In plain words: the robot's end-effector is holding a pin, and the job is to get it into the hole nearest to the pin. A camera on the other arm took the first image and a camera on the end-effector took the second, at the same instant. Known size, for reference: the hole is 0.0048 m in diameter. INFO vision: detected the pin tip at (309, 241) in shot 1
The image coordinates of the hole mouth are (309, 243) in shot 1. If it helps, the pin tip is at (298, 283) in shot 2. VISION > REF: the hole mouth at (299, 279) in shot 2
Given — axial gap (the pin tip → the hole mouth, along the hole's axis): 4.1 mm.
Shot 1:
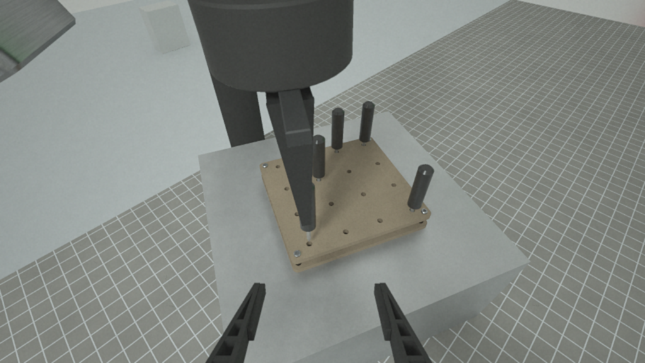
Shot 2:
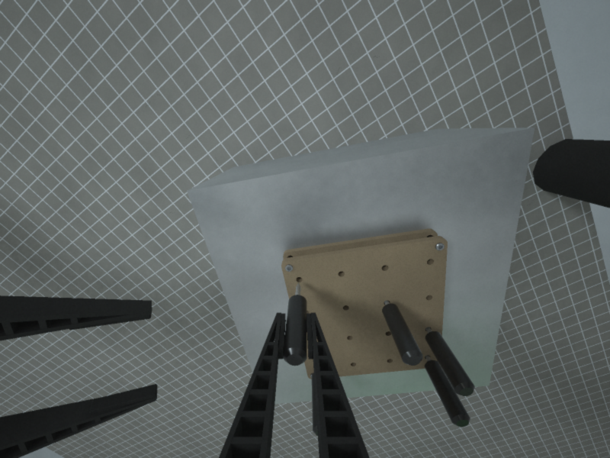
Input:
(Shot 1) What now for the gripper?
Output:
It's lined up and straight, so guide it straight in.
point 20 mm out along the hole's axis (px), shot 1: (308, 229)
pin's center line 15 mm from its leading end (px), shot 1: (308, 230)
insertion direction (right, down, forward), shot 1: [0.00, 0.69, 0.72]
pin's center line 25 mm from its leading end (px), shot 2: (297, 306)
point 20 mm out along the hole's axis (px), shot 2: (298, 296)
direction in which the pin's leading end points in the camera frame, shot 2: [0.03, -0.39, 0.92]
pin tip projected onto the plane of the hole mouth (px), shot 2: (298, 279)
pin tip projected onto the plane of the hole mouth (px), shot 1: (309, 244)
